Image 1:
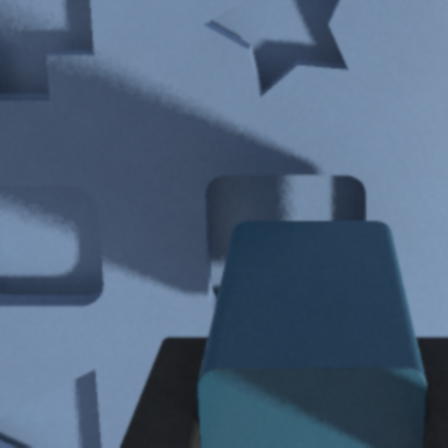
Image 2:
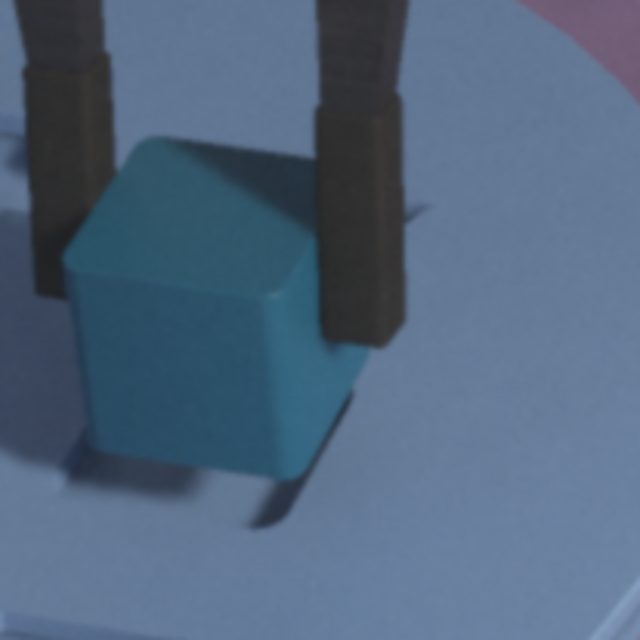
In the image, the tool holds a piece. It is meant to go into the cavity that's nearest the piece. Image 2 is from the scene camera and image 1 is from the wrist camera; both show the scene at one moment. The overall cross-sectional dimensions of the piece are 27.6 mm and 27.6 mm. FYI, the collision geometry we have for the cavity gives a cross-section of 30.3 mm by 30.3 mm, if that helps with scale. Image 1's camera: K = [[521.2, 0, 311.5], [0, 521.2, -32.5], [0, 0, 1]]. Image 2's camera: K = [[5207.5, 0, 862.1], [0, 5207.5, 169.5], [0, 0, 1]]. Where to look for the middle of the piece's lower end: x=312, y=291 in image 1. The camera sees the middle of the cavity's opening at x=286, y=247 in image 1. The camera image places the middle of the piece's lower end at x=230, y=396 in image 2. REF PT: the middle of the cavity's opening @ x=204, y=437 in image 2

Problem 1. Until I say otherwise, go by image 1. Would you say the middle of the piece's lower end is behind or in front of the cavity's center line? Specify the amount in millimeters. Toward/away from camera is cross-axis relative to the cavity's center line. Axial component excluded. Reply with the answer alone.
1.6 mm behind
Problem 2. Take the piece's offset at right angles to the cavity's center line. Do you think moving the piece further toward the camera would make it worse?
No
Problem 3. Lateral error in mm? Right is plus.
5.0 mm
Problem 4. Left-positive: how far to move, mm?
5.0 mm
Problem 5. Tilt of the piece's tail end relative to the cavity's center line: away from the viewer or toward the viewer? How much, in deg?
0°
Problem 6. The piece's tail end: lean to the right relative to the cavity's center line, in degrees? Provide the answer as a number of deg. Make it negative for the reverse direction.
0
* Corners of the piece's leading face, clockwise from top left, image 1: x=231, y=220, x=392, y=220, x=388, y=359, x=235, y=359
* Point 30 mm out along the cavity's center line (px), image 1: x=275, y=402
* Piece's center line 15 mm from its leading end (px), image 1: x=312, y=371
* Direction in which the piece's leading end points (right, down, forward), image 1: [0.00, -0.17, 0.99]
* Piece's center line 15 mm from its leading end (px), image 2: x=218, y=297
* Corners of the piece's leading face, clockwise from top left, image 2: x=165, y=312, x=376, y=345, x=298, y=484, x=80, y=449
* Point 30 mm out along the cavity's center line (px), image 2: x=180, y=240
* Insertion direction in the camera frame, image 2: [0.02, 0.81, 0.59]
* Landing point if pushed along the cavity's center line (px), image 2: x=237, y=452
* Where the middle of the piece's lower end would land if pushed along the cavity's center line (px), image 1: x=312, y=256
